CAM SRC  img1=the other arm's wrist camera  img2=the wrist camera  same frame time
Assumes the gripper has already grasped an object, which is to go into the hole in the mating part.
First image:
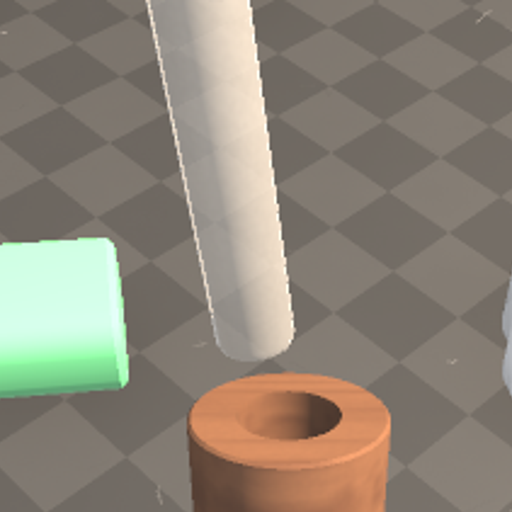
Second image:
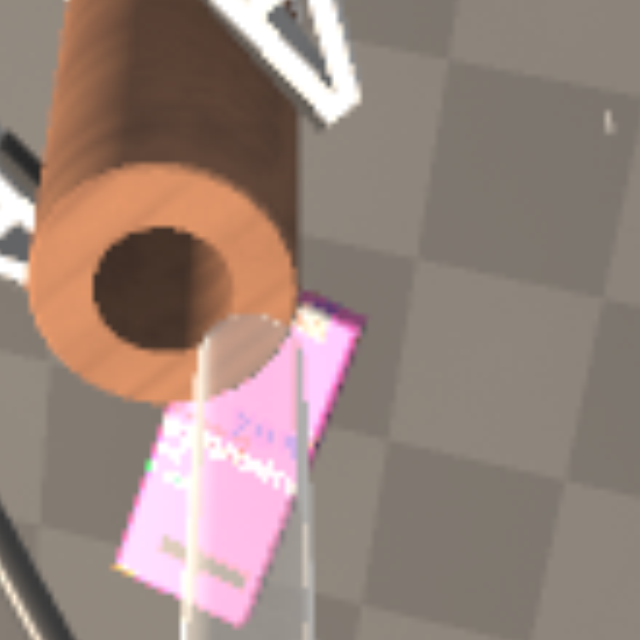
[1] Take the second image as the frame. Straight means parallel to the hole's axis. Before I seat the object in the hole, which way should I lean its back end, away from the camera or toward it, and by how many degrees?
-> Away from the camera, by 11 degrees.
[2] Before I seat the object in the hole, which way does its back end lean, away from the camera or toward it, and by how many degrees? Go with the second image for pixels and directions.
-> Toward the camera, by 11 degrees.
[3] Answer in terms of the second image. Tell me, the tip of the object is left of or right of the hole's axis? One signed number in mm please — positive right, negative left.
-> +8
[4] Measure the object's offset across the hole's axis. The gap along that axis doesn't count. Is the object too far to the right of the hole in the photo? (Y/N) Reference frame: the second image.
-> Y
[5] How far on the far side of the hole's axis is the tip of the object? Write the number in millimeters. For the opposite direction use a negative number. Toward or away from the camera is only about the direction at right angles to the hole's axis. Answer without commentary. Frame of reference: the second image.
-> +3
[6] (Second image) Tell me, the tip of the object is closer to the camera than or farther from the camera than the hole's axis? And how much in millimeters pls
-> Farther, 3 mm
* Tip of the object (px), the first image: [256, 342]
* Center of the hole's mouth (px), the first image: [288, 414]
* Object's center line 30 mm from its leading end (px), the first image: [207, 58]
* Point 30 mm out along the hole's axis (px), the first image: [288, 125]
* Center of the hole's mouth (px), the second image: [163, 291]
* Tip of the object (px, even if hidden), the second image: [251, 360]
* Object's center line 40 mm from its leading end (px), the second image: [248, 592]
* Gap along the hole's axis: 6 mm
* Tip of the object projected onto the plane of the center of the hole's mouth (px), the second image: [252, 322]
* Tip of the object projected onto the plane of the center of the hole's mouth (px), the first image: [257, 387]
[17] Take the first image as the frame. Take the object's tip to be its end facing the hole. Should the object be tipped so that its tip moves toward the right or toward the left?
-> Its tip should move toward the left.
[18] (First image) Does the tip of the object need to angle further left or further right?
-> Further left
